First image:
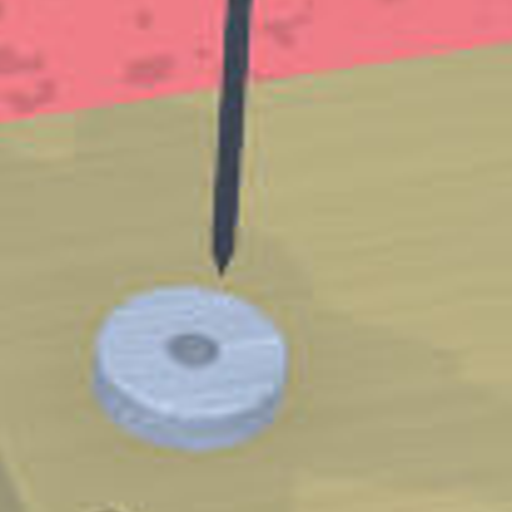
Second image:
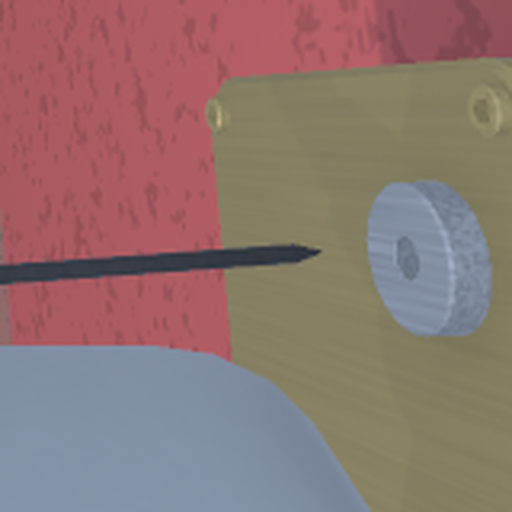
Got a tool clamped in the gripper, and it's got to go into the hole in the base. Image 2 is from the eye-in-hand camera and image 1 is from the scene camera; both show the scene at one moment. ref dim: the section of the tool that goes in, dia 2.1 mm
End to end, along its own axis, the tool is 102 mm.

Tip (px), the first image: [221, 274]
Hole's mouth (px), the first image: [192, 347]
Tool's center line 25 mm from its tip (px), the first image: [236, 39]
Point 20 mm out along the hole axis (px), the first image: [221, 170]
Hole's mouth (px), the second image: [406, 258]
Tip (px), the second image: [321, 251]
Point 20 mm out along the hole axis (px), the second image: [229, 264]
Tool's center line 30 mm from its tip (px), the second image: [62, 270]
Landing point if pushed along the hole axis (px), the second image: [399, 249]
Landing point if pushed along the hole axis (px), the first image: [208, 352]
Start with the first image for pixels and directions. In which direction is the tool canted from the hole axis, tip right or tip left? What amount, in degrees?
Right, 4°
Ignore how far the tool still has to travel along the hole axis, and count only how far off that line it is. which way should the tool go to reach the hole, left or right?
left
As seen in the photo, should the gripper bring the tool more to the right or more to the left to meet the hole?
It should bring it more to the left.
